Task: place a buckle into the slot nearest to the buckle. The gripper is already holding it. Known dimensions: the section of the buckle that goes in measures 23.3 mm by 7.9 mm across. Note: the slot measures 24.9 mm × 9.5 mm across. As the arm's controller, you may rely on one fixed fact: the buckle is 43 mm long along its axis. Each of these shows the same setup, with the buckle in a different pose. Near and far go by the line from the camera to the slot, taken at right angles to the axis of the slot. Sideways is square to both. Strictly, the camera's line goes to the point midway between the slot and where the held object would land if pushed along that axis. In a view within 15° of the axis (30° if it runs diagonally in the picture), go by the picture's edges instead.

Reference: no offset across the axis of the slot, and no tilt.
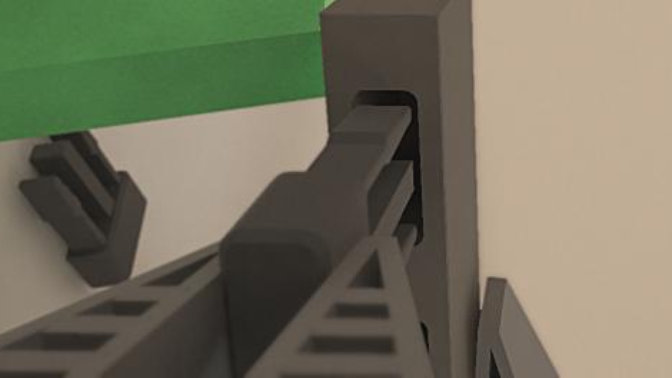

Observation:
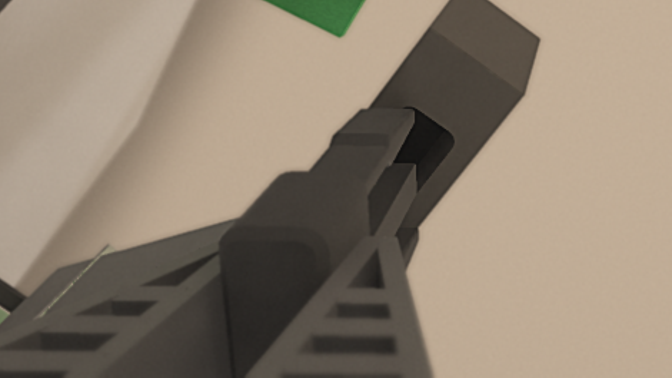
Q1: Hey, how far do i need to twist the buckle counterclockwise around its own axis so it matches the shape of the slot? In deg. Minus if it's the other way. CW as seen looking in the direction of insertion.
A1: -37
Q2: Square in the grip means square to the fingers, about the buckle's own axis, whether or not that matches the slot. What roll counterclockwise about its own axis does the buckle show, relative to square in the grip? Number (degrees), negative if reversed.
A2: 0
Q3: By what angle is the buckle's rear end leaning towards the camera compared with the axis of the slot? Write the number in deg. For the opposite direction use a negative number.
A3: 0

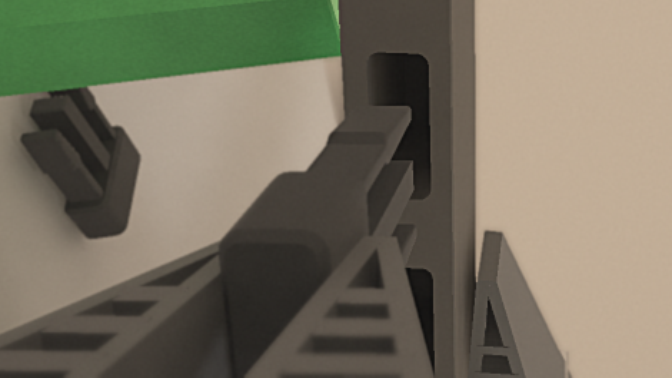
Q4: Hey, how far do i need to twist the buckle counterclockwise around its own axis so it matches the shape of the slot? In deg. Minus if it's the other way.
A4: -2
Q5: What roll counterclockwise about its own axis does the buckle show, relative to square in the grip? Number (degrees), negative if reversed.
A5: 0
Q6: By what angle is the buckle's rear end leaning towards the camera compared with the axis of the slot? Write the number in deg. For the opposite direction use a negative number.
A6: 1

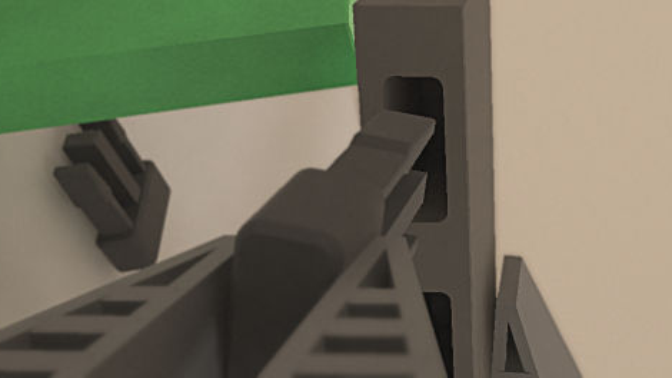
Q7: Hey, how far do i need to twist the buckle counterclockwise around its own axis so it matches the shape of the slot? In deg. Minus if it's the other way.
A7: 10
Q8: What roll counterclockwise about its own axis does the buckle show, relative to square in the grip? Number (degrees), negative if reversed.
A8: -10
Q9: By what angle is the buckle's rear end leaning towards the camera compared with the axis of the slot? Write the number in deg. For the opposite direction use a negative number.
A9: 0

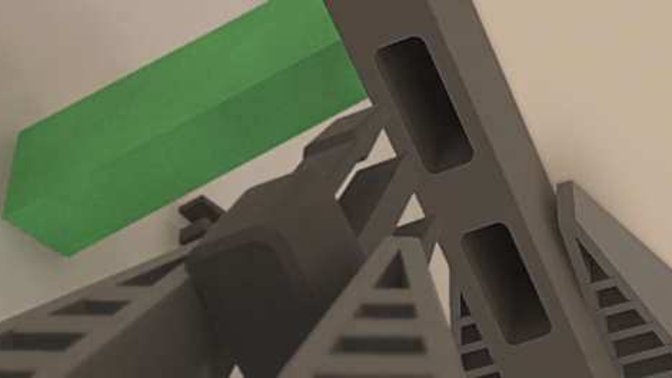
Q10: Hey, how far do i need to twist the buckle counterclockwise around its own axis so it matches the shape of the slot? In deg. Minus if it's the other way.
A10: 0
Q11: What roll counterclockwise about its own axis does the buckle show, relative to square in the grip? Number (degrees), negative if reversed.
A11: 21
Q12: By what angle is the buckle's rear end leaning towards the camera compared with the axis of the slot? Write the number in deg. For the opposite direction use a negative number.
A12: 0

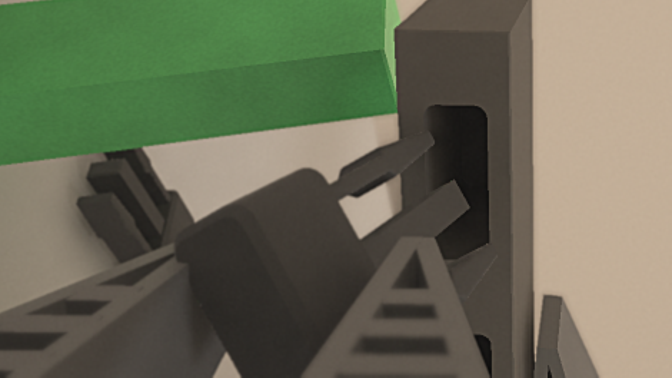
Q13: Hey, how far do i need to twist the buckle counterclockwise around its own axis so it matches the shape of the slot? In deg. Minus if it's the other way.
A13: -32
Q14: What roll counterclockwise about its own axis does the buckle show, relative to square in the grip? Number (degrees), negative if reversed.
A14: 31
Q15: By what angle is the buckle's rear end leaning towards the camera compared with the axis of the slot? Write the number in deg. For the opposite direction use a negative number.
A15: 0

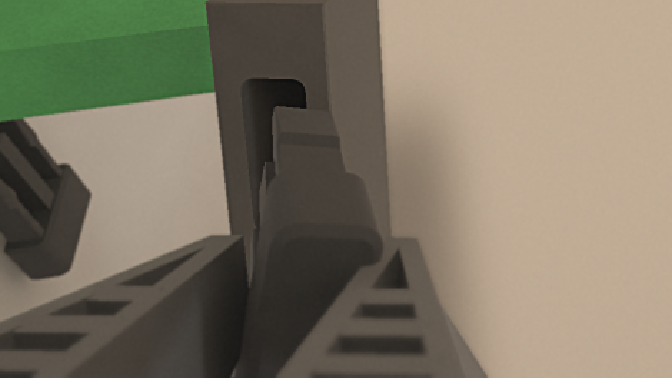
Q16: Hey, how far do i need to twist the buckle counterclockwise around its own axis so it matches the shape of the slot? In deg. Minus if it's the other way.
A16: 14
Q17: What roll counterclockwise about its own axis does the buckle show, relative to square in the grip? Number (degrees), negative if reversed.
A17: -14

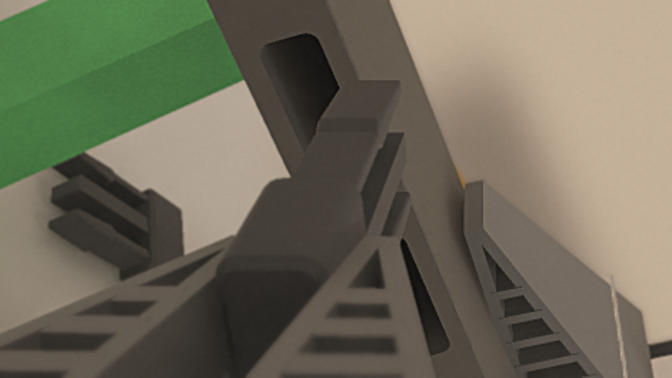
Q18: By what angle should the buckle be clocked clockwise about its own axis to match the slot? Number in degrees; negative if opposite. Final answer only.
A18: -17
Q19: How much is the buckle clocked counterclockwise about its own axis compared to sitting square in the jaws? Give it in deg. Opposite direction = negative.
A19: 0
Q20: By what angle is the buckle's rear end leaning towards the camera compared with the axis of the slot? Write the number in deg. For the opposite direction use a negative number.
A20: -4
